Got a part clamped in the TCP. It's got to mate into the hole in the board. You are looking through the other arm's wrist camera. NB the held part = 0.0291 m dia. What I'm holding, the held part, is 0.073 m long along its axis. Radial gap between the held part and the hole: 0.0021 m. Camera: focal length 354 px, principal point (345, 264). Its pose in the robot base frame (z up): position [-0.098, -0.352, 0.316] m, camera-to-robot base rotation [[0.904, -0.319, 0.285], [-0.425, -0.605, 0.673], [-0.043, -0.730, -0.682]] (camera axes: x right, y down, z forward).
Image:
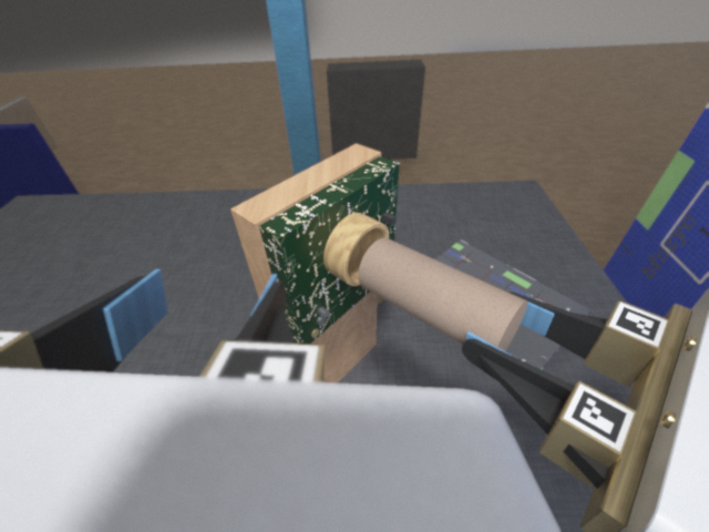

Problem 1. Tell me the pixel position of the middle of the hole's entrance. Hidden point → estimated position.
(368, 255)
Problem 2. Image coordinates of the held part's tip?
(376, 263)
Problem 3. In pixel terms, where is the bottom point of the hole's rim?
(354, 280)
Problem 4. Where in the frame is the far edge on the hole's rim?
(379, 262)
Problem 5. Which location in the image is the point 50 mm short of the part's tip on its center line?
(461, 306)
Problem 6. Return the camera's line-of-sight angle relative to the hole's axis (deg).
61 degrees
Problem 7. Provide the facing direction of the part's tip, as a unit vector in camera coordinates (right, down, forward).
[-0.73, -0.40, 0.56]
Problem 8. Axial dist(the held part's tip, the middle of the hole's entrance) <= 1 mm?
No
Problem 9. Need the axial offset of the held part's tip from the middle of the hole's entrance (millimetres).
13.5 mm
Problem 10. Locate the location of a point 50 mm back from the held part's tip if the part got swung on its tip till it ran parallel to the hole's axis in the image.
(460, 311)
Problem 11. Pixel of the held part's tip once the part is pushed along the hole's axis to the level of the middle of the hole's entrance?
(357, 252)
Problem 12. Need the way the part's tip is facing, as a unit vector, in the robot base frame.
[-0.37, 0.93, -0.06]
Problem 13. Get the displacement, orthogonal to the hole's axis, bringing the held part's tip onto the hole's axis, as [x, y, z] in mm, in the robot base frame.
[8.5, 3.4, -8.5]
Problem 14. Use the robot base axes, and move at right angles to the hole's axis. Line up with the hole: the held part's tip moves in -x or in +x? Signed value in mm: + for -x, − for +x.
-8.5
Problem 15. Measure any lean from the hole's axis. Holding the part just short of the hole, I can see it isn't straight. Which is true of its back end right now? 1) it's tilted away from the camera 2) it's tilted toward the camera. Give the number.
2
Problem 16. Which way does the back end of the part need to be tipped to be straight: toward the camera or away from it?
The back end needs to be tipped away from the camera.
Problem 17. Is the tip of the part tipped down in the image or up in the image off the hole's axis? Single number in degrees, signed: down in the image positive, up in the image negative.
2
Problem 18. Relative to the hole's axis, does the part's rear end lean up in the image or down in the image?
Up
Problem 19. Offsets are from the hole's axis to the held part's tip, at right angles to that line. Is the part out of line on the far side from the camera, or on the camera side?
On the camera side, 12.4 mm.
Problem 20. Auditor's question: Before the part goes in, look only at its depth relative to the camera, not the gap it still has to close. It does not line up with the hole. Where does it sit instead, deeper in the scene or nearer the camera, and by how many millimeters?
Nearer the camera, 12.4 mm
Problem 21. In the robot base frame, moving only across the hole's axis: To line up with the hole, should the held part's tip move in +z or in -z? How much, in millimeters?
-z, 8.5 mm
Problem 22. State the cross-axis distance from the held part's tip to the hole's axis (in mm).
12.5 mm
